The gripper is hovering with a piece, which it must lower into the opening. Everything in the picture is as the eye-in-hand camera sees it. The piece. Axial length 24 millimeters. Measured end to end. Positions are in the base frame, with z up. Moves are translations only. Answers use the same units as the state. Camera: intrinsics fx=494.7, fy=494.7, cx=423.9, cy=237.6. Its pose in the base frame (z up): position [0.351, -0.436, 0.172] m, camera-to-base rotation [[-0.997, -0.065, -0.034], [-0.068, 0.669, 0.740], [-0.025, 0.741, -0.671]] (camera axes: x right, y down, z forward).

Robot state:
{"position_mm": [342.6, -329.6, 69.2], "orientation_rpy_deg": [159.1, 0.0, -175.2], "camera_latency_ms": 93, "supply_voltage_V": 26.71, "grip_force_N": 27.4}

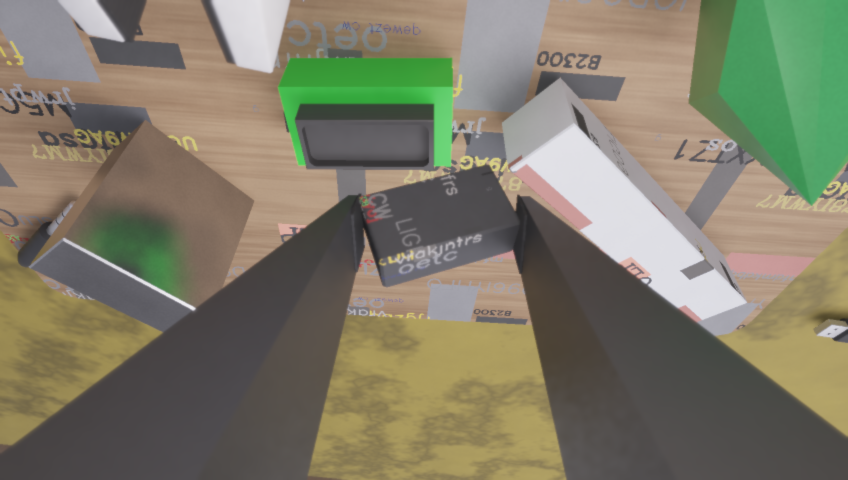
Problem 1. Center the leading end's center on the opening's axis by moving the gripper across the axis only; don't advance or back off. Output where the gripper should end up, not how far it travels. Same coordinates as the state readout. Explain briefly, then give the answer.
Now at [342.6, -329.6, 69.2]
Move by [21.0, 6.5, 0.0]
x: 342.6 + 21.0 = 363.6
y: -329.6 + 6.5 = -323.1
z: 69.2 + 0.0 = 69.2
Answer: [363.6, -323.1, 69.2]
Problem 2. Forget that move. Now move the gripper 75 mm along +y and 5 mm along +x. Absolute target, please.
[347.6, -254.6, 69.2]
